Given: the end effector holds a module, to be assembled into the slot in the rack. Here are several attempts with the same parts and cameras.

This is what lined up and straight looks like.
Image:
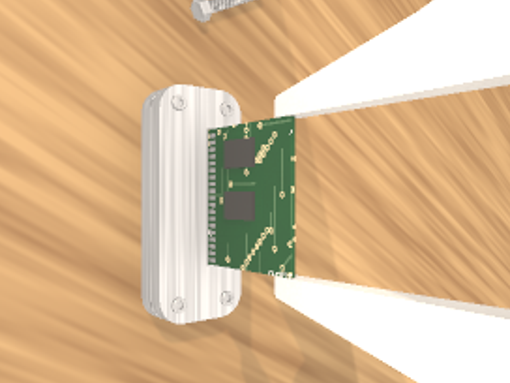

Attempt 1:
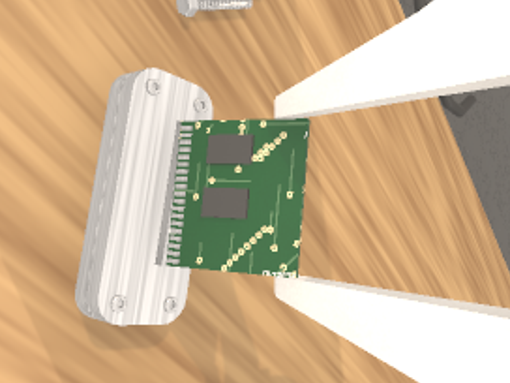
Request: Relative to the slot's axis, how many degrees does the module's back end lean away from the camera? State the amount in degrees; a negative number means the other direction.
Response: 18

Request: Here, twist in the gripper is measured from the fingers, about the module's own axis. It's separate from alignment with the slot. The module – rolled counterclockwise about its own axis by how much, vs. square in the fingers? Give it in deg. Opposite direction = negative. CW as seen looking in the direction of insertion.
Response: -7

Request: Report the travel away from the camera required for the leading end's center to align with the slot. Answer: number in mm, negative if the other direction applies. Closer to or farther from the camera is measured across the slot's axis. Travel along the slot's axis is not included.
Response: 0.0

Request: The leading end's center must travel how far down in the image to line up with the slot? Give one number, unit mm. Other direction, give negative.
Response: -0.2

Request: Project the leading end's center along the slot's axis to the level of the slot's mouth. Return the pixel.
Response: (169, 192)

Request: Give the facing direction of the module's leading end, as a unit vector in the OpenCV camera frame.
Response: [-0.93, -0.03, 0.36]

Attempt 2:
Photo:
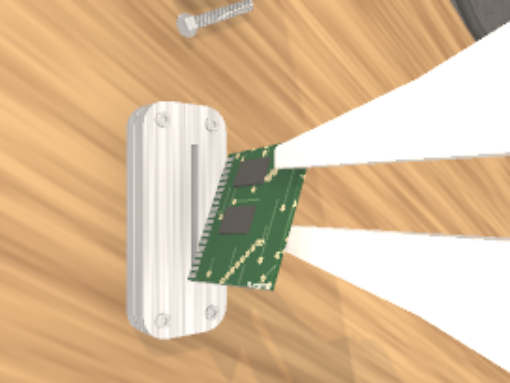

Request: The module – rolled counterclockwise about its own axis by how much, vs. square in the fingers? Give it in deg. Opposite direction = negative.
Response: -23

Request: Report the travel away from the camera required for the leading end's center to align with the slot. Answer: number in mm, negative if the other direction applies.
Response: -2.9

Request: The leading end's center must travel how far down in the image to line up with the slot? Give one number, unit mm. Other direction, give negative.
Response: -0.8

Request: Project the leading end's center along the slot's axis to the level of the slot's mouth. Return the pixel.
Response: (203, 215)

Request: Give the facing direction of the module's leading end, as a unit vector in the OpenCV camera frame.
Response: [-0.67, 0.06, 0.74]
